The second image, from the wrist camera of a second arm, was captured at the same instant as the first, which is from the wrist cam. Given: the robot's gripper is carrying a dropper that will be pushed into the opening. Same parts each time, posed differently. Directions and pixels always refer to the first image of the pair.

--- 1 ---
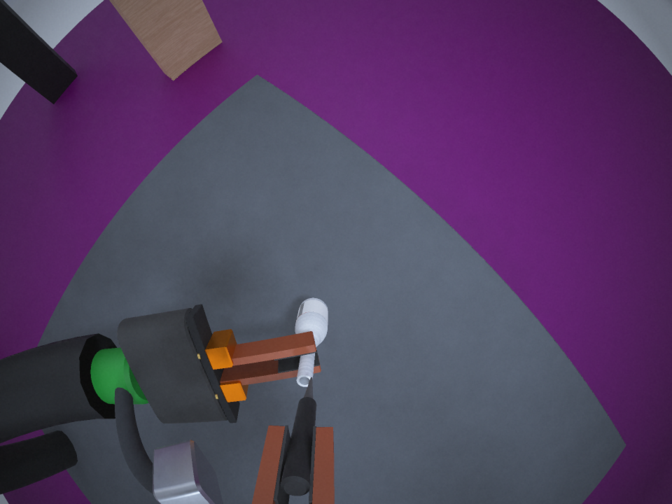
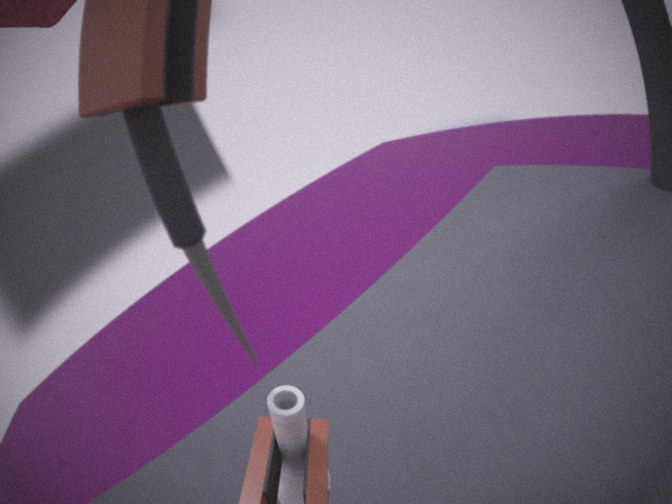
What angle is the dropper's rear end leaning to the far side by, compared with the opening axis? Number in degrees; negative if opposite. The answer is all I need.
-19
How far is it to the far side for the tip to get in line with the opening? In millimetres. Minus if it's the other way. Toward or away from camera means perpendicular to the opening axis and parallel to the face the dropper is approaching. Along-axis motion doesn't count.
+9

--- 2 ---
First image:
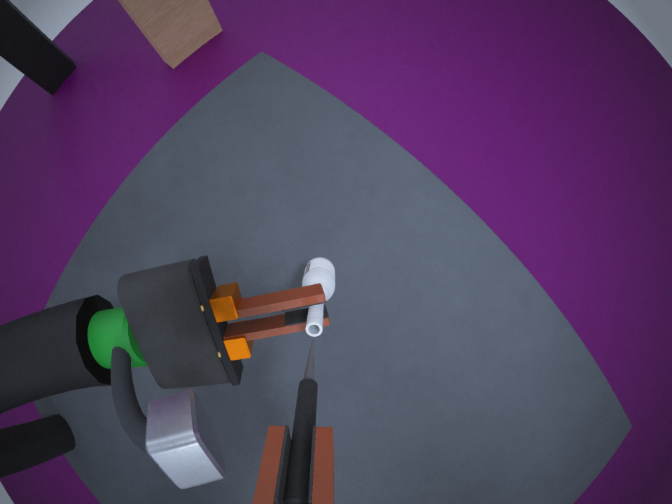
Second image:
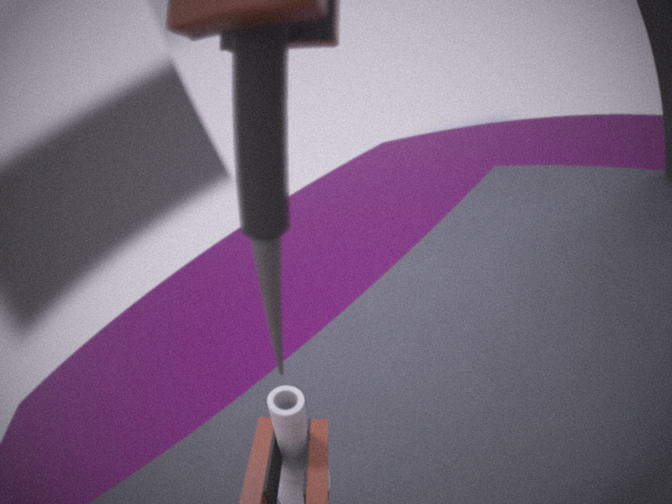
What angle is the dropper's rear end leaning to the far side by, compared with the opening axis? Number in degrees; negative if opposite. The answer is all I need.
0
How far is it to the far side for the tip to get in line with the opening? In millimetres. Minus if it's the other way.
0
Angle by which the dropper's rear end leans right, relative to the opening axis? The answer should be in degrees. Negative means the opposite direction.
0

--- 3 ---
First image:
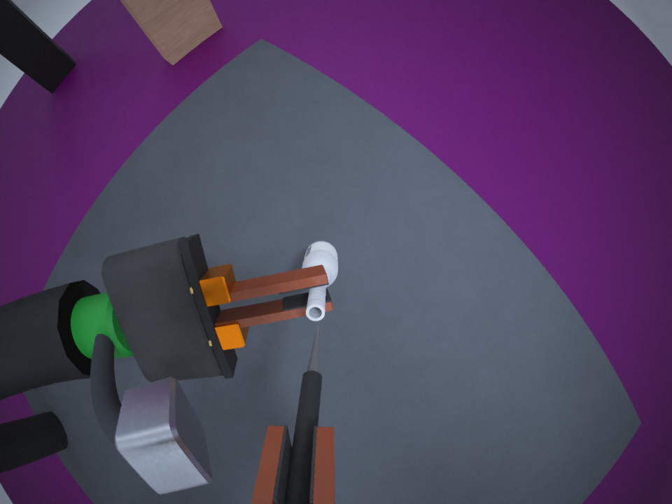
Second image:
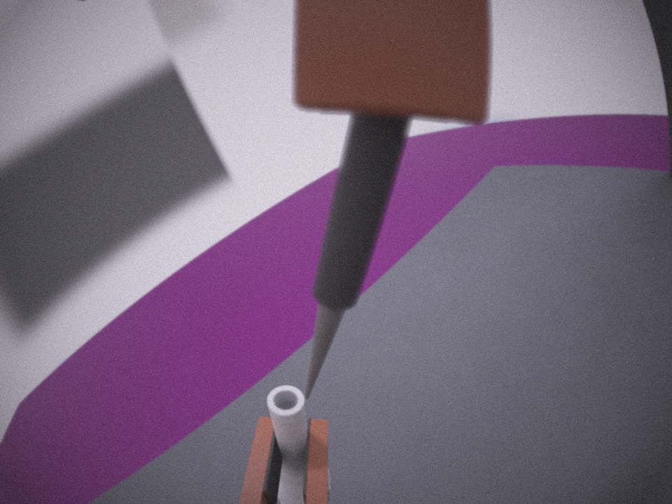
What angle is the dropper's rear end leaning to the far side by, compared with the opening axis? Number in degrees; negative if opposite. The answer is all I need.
+11
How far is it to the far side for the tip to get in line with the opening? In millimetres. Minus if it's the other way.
-5
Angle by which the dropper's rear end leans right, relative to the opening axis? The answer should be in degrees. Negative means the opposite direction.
-1

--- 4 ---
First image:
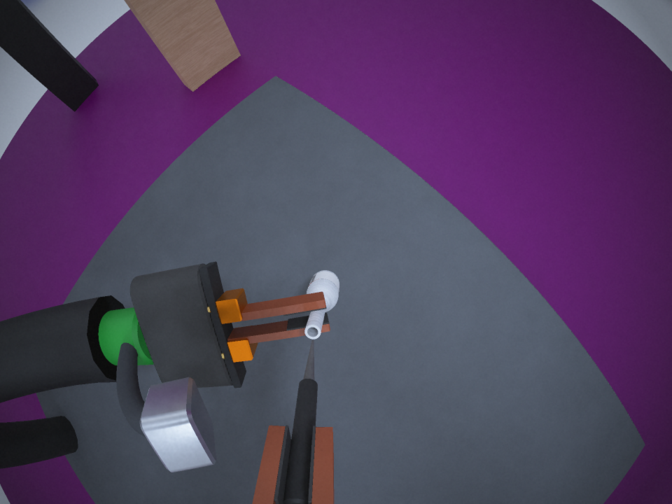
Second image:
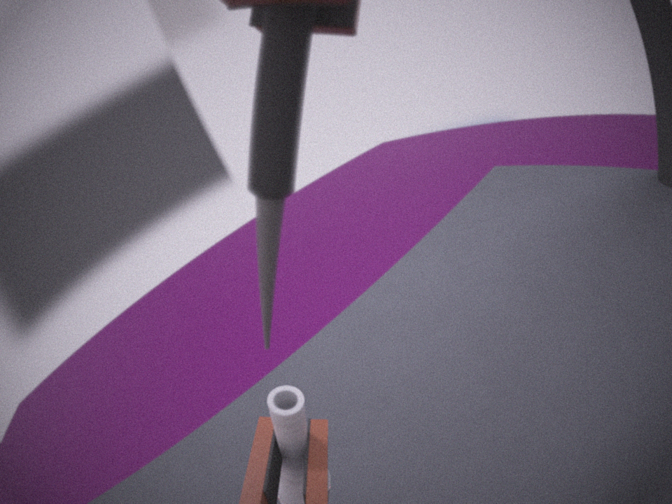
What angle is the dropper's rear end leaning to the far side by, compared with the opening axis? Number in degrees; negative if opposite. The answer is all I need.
+4
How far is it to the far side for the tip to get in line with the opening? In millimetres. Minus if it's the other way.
+4
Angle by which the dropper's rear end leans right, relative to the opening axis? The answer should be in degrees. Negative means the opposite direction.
+4

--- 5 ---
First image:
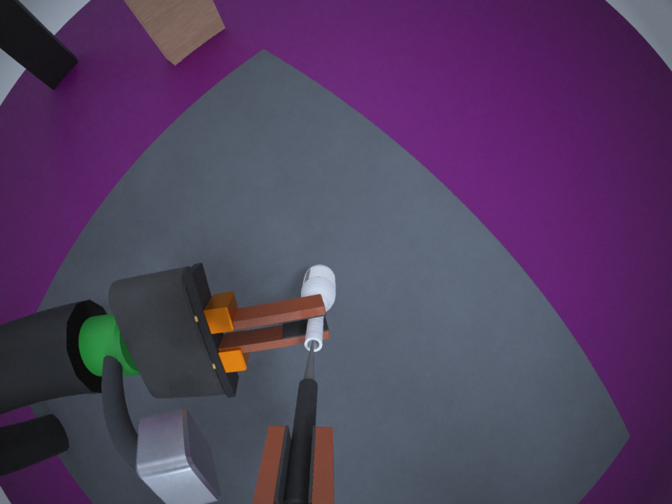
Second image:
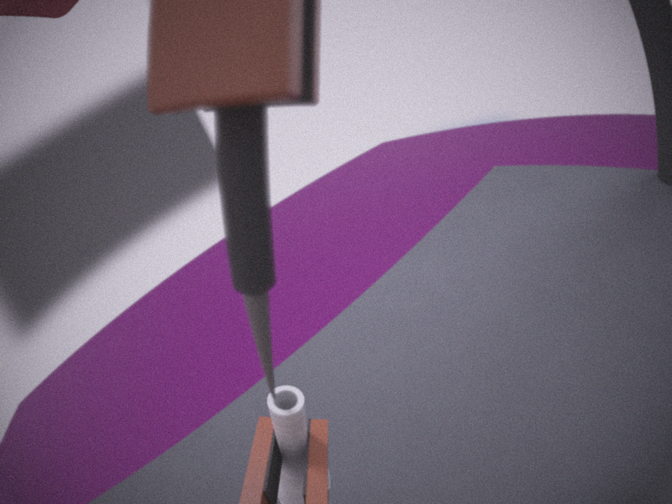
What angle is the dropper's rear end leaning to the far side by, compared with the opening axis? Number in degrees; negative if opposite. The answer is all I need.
0
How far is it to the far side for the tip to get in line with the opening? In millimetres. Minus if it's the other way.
+3
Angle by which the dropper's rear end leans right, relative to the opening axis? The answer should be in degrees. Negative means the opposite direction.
0

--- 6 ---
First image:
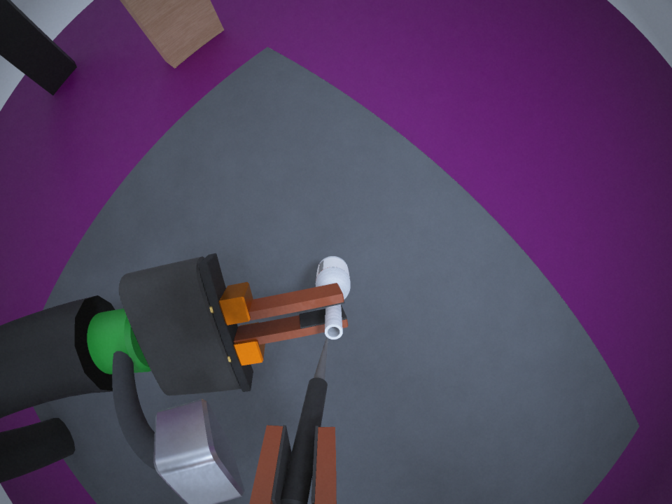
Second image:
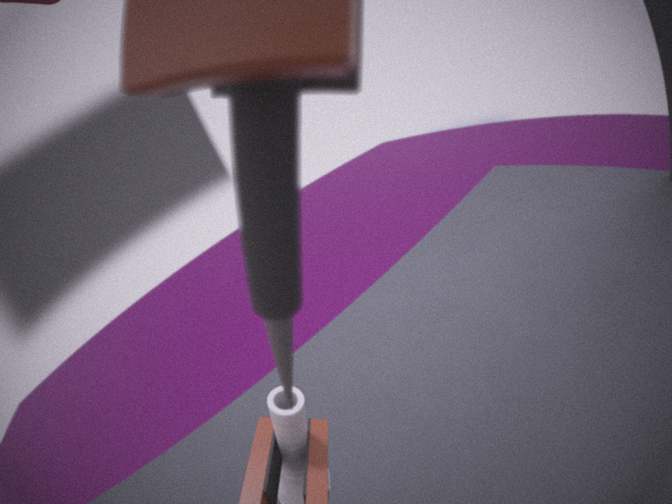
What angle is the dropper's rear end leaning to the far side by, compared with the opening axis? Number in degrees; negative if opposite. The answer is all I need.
+2
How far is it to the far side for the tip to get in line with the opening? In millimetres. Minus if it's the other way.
-2
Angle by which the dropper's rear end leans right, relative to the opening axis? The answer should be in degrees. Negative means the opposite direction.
-6
